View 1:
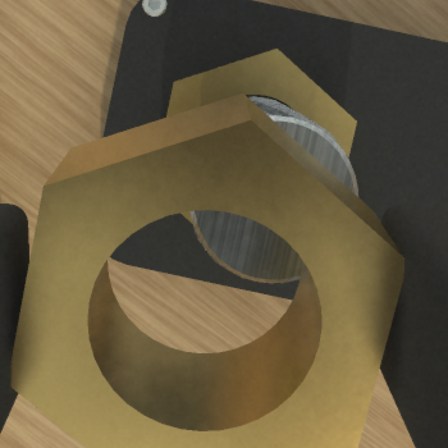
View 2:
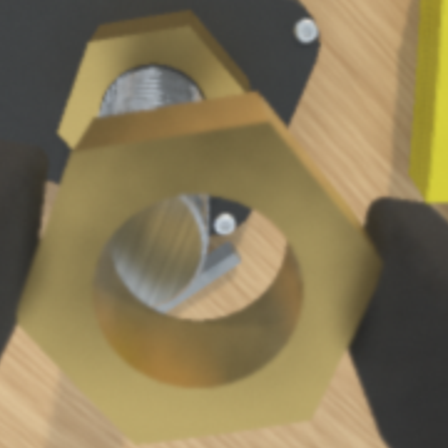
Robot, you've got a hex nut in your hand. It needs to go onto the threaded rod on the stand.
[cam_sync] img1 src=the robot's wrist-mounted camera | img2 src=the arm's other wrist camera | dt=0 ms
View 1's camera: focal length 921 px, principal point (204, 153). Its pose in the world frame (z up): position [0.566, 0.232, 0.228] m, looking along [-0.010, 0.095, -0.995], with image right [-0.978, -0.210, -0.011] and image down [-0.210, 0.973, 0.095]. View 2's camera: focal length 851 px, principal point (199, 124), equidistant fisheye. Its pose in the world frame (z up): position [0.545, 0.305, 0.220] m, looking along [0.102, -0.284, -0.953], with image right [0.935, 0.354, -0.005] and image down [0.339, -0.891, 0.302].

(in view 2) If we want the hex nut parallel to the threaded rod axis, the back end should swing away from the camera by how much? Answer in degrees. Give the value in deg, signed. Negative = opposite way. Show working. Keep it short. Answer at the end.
If it were straight, the hex nut would be seen about 25° from end-on
It's seen about 19° from end-on
Its back end leans 25 - 19 = 6° towards the camera, so its leading end points away from the camera
Answer: 6

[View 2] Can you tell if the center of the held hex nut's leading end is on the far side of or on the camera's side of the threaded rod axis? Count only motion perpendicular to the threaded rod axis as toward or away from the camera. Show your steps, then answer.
Leading end at (197, 238), threaded rod at (130, 245)
Gap along the axis ≈ 8.5 mm
Pushed straight on, it lands at (198, 214)
Its miss has a component of 37.9 px towards the camera
Scale that way ≈ 6.07 px/mm
Offset = 37.9 / 6.07 = 6.2 mm
Answer: camera's side

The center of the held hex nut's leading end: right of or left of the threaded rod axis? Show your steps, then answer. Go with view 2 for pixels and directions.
Leading end at (197, 238), threaded rod at (130, 245)
Gap along the axis ≈ 8.5 mm
Pushed straight on, it lands at (198, 214)
Its miss has a component of 64.2 px right
Scale that way ≈ 6.7 px/mm
Offset = 64.2 / 6.7 = 9.6 mm
Answer: right
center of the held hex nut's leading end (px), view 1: (204, 262)
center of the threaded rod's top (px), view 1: (274, 200)
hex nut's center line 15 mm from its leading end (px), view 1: (204, 305)
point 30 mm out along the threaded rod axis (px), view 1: (293, 243)
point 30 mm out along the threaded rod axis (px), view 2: (111, 353)
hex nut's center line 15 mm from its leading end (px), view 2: (197, 279)
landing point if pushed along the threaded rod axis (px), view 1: (205, 249)

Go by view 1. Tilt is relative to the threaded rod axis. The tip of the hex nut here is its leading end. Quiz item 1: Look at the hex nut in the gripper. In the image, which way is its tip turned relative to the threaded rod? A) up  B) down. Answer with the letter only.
A

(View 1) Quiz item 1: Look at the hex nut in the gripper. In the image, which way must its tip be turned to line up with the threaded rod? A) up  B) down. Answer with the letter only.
B
